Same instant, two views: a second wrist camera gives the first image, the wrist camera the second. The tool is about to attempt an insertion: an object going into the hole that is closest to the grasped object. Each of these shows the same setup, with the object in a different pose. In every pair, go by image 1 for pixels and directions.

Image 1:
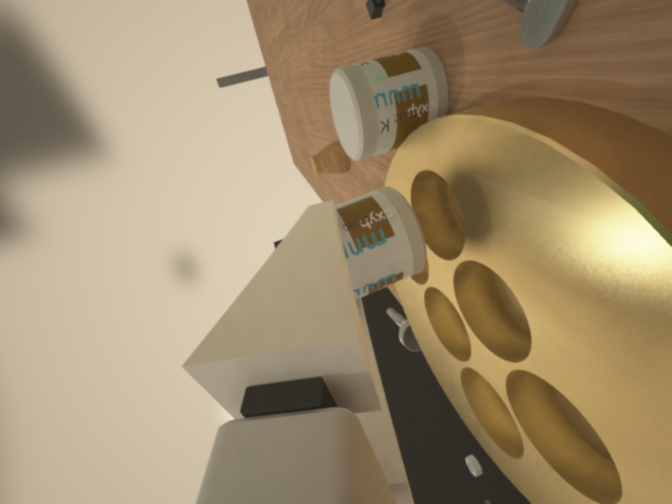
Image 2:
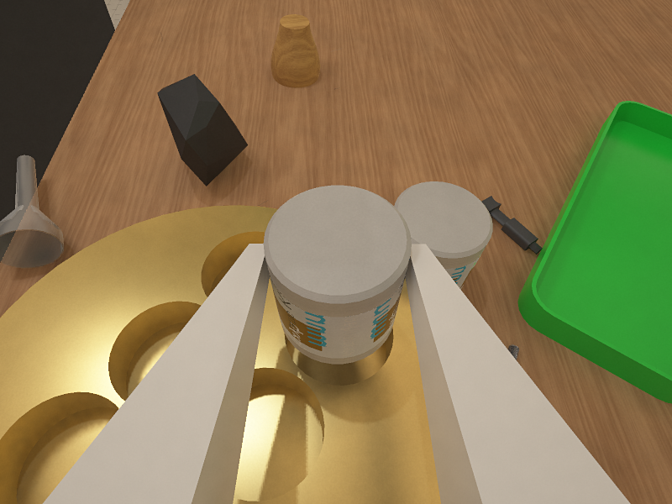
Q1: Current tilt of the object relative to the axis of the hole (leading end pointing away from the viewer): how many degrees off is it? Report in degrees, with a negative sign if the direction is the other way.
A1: -2.1
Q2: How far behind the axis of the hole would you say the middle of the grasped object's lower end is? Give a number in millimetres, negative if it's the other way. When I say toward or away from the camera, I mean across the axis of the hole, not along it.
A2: 2.3
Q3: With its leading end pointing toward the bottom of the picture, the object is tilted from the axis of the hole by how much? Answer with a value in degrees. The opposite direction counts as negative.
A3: -2.7
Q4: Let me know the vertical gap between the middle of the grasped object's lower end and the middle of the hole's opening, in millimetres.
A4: 19.8 mm

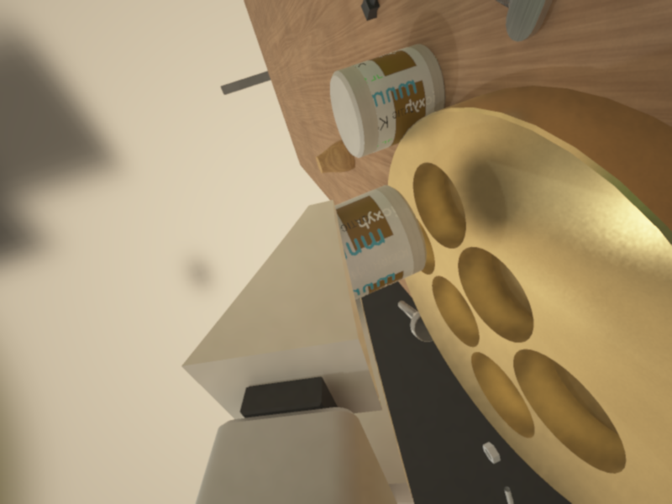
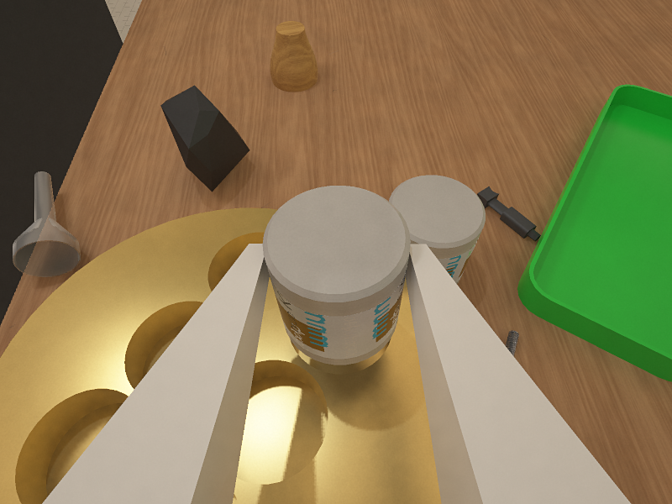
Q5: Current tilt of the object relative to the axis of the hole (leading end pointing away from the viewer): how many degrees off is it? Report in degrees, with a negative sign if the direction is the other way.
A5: -1.9
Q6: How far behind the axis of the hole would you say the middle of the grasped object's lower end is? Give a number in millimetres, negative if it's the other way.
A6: -5.6
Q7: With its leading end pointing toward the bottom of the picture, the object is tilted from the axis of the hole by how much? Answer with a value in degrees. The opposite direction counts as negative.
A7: -1.1
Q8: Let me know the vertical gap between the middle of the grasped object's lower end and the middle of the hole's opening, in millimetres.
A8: 26.4 mm

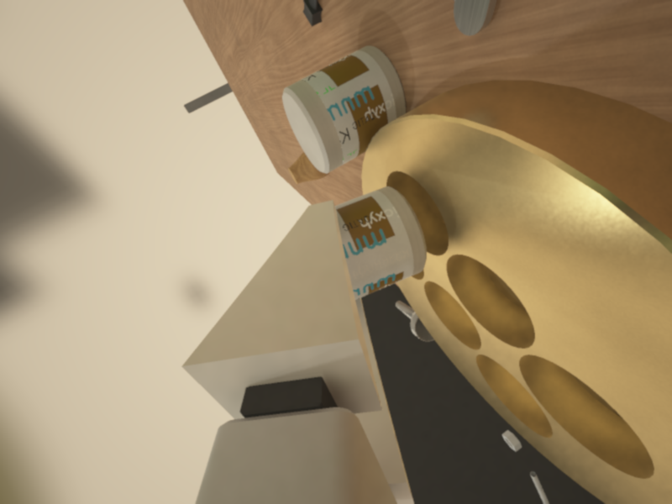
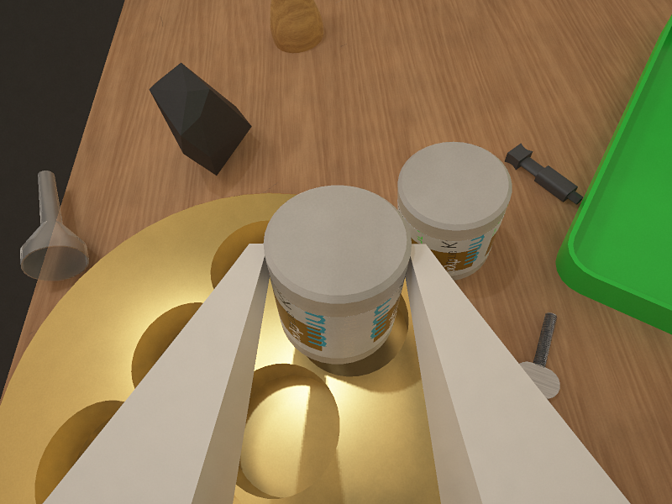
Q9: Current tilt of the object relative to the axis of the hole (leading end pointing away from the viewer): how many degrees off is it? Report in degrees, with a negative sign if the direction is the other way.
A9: -0.4
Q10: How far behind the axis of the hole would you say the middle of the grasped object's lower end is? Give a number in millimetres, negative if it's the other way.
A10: 4.6
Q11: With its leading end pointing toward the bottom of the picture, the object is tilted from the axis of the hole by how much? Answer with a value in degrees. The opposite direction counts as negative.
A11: 9.4
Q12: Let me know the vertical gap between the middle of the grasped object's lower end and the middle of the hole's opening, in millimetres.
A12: 8.6 mm
